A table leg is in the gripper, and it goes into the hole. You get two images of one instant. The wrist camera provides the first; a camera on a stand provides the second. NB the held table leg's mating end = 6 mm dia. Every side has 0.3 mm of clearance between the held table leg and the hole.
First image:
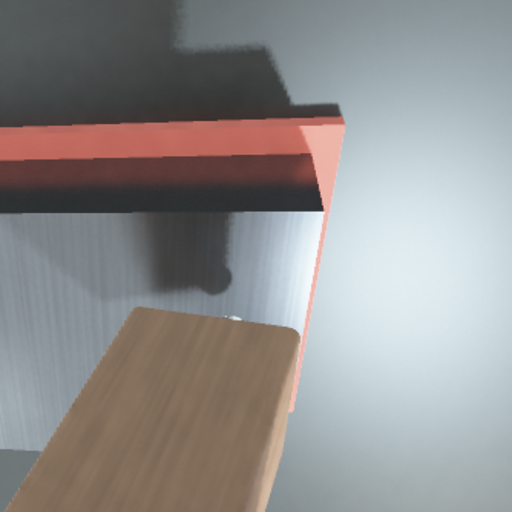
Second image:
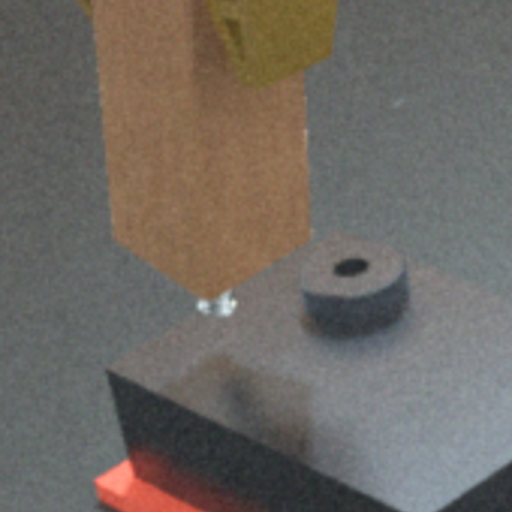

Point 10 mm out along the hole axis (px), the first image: [174, 463]
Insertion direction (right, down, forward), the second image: [0.06, 0.81, 0.58]
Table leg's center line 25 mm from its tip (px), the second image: [210, 199]
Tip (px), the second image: [217, 307]
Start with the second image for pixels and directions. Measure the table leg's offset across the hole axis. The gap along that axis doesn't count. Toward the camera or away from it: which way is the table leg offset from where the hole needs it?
Toward
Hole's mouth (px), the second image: [351, 267]
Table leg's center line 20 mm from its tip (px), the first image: [201, 399]
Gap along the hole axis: 1.3 mm
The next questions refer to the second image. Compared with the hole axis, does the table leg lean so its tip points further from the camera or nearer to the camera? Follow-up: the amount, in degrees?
11° further
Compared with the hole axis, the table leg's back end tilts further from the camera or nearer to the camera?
Nearer
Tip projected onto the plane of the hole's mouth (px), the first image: [232, 325]
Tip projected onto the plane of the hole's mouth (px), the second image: [219, 313]
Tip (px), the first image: [232, 330]
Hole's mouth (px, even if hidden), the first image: [177, 428]
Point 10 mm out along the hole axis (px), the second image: [342, 220]
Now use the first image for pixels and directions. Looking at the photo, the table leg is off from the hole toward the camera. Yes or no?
Yes
